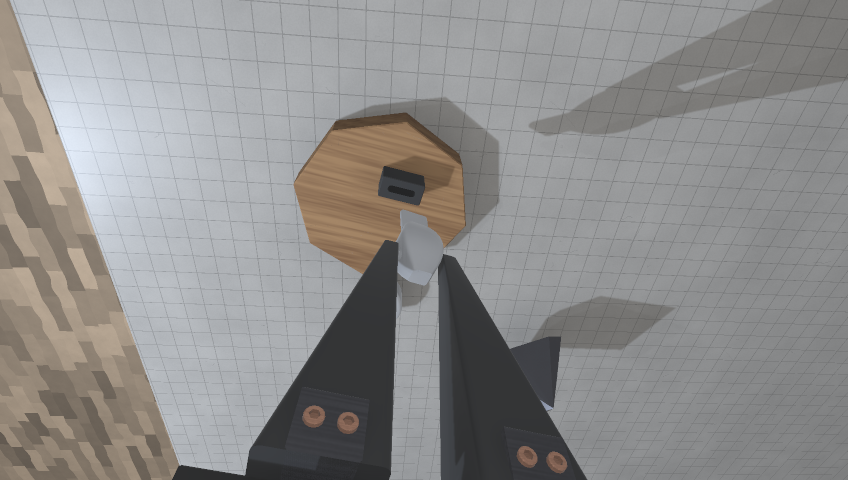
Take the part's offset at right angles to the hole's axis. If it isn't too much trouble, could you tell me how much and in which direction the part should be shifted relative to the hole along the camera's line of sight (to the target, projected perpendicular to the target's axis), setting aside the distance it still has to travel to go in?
1.7 mm toward the camera

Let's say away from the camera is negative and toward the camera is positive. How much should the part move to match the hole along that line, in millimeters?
+1.7 mm

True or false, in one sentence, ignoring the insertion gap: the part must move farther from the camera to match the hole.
False, it must not move farther from the camera.

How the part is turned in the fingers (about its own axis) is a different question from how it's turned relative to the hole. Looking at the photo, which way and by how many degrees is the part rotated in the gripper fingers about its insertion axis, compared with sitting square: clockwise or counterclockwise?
clockwise, 7°

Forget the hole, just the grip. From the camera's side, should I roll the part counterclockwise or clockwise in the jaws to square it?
counterclockwise

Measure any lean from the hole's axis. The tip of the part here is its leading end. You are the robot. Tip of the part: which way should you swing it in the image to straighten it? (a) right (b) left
a

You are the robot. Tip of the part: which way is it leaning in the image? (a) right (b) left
b

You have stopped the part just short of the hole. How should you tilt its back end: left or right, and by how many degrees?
Left, 2°

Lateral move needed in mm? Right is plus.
-6.3 mm

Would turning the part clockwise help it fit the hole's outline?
No.

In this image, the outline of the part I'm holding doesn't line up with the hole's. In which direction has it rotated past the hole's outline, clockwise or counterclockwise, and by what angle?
Clockwise, 7°.

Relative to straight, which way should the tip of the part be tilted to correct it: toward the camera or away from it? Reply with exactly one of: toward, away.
away
